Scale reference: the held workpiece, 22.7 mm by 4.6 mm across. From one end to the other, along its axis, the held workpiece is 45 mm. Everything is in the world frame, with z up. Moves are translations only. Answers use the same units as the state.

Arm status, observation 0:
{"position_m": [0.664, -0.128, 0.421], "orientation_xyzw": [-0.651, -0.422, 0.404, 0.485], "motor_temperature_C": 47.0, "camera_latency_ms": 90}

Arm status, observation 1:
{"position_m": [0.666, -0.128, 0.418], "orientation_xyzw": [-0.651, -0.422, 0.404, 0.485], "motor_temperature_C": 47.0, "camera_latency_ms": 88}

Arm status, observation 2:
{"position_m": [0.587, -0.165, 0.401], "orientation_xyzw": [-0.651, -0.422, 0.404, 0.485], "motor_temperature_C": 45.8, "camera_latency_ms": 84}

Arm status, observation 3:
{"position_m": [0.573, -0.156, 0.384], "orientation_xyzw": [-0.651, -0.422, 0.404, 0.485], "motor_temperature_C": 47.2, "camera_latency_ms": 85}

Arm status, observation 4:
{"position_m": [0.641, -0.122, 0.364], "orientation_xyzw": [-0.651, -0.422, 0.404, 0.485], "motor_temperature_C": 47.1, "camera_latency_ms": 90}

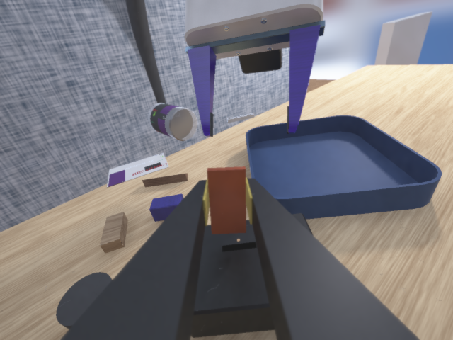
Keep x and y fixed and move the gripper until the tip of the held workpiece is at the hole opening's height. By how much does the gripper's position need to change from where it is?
[0.000, 0.000, -0.011]
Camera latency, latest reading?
90 ms
